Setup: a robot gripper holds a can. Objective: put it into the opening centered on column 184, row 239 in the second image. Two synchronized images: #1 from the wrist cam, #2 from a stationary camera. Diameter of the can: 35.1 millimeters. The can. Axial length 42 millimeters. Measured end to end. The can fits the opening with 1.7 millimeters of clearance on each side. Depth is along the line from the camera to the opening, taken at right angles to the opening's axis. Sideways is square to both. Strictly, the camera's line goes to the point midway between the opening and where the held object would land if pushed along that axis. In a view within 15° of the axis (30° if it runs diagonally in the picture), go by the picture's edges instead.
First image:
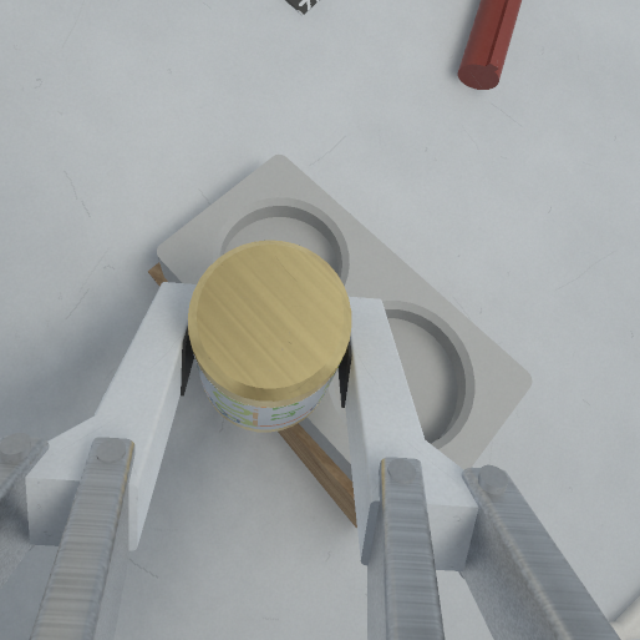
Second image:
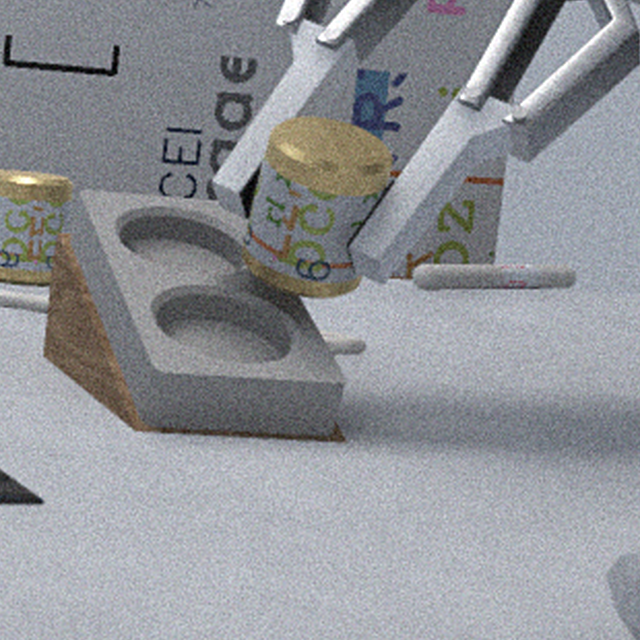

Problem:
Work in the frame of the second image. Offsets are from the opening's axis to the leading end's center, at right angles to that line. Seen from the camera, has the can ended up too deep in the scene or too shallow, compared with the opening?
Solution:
Too shallow
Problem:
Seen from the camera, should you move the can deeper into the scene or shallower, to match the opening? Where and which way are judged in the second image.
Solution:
Deeper
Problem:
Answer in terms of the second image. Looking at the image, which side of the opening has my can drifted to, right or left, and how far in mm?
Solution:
Right, 34.7 mm
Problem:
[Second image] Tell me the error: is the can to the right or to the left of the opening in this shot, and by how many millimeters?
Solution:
To the right, 34.7 millimeters
